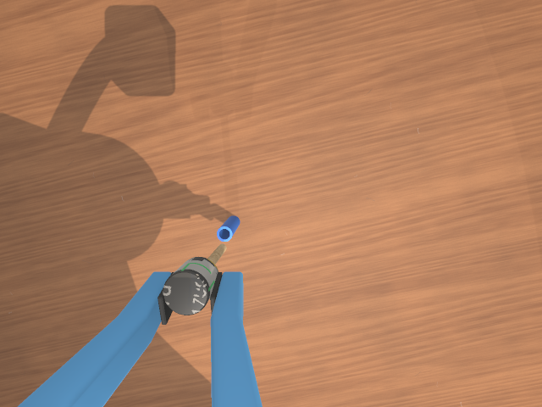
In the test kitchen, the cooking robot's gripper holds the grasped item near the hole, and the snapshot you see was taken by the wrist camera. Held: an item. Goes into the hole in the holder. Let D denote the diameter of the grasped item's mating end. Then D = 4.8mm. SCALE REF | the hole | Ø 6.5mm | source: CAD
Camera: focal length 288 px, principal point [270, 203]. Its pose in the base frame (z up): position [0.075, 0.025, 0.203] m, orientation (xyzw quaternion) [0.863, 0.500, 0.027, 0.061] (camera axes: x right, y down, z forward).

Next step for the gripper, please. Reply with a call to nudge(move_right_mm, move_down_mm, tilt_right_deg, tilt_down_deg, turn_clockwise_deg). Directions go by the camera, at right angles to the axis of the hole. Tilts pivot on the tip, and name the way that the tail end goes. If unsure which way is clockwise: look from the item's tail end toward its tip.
nudge(0.2, -6.3, 2, 1, 0)

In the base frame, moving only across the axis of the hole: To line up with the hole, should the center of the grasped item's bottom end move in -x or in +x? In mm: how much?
5.4 mm -x

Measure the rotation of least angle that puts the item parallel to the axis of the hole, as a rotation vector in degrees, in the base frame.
[-1, 2, 0]

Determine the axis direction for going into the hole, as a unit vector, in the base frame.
[0.00, 0.00, -1.00]

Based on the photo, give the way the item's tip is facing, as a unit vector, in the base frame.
[0.03, 0.02, -1.00]

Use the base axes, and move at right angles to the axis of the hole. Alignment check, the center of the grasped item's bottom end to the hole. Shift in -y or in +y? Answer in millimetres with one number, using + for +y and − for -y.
+3.3
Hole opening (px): [224, 234]
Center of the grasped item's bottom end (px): [222, 247]
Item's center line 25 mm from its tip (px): [211, 261]
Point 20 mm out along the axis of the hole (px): [217, 243]
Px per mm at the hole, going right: 1.7
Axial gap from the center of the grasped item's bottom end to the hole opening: 6.8 mm
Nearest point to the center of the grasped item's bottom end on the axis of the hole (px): [222, 237]
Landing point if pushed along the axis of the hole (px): [224, 244]
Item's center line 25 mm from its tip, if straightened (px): [213, 262]
